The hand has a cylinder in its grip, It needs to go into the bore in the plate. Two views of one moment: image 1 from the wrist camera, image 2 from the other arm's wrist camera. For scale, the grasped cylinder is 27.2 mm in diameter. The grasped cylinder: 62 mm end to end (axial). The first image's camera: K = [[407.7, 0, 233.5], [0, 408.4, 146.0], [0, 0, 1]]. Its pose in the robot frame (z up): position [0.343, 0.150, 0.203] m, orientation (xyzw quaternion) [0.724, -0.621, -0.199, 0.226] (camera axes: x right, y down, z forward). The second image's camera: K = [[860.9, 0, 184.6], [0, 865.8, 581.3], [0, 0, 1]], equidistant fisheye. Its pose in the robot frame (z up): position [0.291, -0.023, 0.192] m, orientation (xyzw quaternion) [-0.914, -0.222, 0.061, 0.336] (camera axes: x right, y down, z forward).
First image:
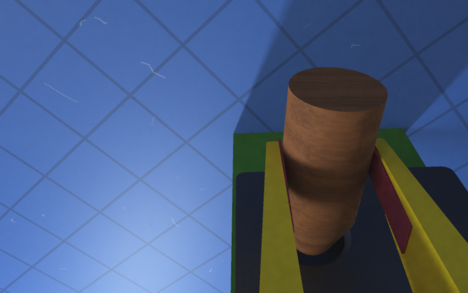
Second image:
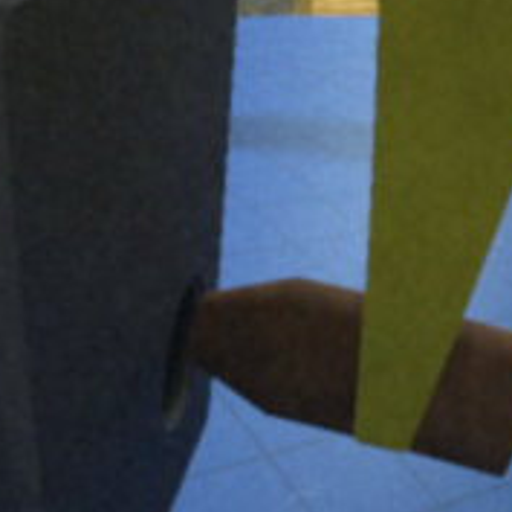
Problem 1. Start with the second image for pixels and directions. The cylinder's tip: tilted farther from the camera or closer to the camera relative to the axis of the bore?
farther
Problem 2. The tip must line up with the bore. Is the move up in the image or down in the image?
down
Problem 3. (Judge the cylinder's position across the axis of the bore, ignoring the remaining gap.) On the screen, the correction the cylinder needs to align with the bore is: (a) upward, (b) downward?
(b) downward
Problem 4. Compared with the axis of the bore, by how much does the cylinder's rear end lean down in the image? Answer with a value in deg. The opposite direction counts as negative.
+2
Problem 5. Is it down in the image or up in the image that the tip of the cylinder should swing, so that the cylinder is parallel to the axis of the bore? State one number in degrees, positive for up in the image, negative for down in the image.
-2
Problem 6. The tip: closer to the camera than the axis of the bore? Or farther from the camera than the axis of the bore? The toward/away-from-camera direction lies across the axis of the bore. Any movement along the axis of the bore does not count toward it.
closer
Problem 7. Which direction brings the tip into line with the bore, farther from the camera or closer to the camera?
farther
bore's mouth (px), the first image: (308, 232)
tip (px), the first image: (310, 240)
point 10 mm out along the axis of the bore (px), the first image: (310, 213)
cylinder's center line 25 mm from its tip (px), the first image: (319, 188)
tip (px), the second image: (200, 327)
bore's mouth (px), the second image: (185, 352)
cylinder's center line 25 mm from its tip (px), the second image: (326, 356)
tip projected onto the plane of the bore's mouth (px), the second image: (187, 325)
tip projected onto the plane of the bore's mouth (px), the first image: (309, 245)
